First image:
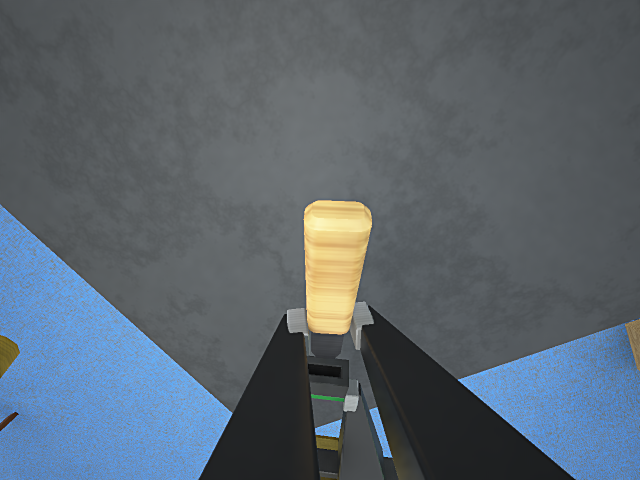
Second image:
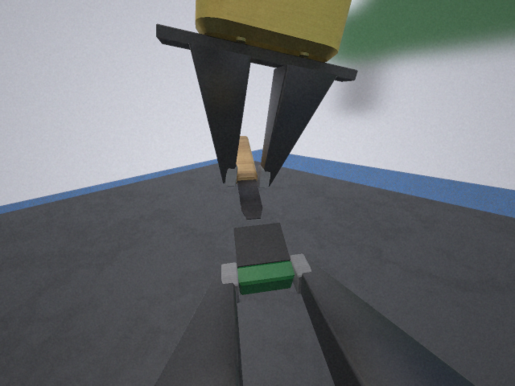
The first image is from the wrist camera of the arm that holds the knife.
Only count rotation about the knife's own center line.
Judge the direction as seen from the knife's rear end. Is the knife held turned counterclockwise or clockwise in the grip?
Clockwise
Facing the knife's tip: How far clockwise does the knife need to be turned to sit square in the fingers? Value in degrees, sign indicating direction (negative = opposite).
10.3
